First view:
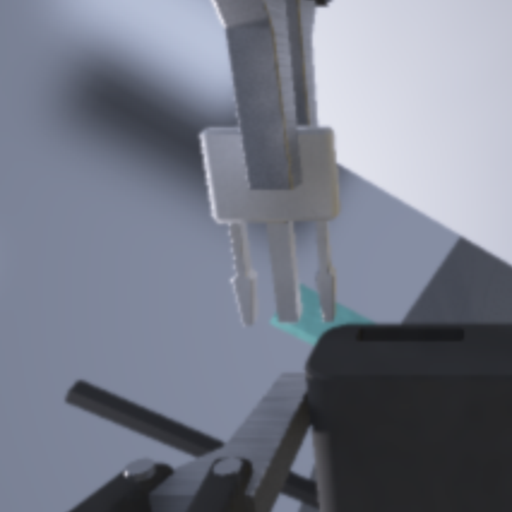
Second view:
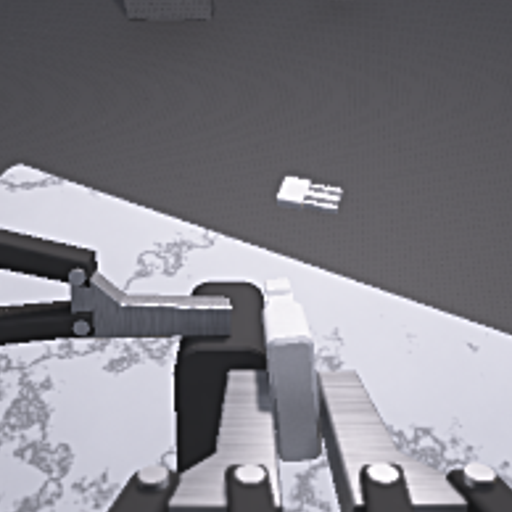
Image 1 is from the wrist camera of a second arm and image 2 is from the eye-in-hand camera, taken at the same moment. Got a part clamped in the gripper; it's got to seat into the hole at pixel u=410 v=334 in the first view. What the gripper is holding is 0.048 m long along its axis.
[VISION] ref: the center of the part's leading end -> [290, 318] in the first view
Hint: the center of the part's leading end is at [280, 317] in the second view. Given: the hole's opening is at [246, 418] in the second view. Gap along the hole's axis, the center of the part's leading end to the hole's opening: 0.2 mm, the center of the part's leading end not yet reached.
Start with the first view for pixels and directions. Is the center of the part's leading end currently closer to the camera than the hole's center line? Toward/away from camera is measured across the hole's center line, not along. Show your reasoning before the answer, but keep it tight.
The first view: tip at [290, 318], hole at [410, 334]
The second view: tip at [280, 317], hole at [246, 418]
Let g be the gap along the axis, d the offset away from the first view's camera, and s the offset to the right in the first view
s ≈ -29.3 mm
In the first view it looks 5.3 mm out along the axis: 0.9 g + 0.42 d + 0.05 s = 5.3
In the second view it looks 9.9 mm across the axis (right is positive): 0.98 d + 0.18 s = 9.9
Solving: g = 0.3 mm, d = 15.5 mm
Answer: No
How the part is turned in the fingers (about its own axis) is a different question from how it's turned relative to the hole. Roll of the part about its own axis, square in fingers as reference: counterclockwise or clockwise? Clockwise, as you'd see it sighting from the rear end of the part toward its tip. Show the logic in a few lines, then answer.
Across its tip, its midline runs from [245, 320] to [334, 316]
Square in the fingers, that would run from [247, 318] to [333, 318]
So it's rolled about 6° counterclockwise
Answer: Counterclockwise
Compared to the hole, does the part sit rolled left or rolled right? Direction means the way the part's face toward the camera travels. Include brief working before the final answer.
Across its tip, its midline runs from [245, 320] to [334, 316]
Matched to the hole, that would run from [247, 318] to [333, 318]
So it's rolled about 6° right
Answer: Right
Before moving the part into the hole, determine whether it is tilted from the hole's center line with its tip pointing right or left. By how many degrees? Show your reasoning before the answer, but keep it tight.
Tip at [290, 318]
30 mm back along its center line: [277, 204]
If it were straight, that would be at [277, 204]
The difference has a component of 0.4 px right
At about 4.32 px/mm, that's 0.4 / 4.32 = 0.1 mm
Its rear end leans asin(0.1 / 30) = 0° that way
Answer: 0°
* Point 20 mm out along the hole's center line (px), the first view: [407, 256]
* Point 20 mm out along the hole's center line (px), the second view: [247, 458]
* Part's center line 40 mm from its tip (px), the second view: [292, 385]
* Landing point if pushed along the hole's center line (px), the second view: [280, 317]
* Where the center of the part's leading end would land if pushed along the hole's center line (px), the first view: [290, 319]
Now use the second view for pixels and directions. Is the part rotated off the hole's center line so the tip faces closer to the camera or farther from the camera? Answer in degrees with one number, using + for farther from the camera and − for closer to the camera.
0
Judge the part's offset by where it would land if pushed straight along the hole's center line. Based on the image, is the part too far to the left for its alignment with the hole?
No
